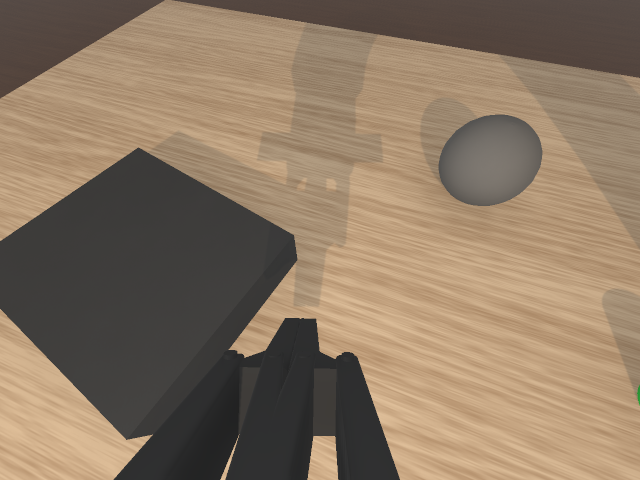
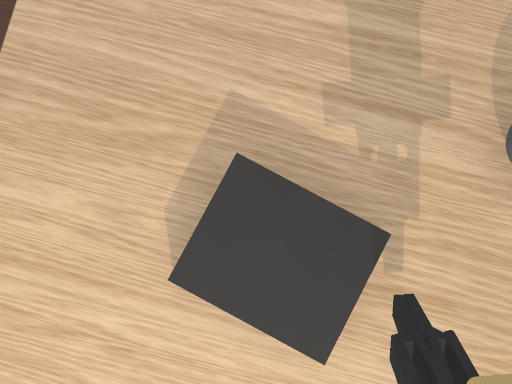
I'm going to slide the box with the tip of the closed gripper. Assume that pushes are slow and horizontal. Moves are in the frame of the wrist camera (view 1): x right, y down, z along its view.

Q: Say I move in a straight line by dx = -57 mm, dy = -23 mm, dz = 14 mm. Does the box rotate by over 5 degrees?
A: No.

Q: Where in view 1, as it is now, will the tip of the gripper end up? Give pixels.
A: [205, 290]

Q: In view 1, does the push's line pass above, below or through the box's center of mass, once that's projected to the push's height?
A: Through it

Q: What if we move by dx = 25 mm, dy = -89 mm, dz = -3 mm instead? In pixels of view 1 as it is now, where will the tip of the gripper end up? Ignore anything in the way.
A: [346, 172]

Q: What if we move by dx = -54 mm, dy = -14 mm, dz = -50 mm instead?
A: [136, 350]

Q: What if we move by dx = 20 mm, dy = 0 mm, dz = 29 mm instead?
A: [333, 322]

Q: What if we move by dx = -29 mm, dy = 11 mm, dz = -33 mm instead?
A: [225, 394]
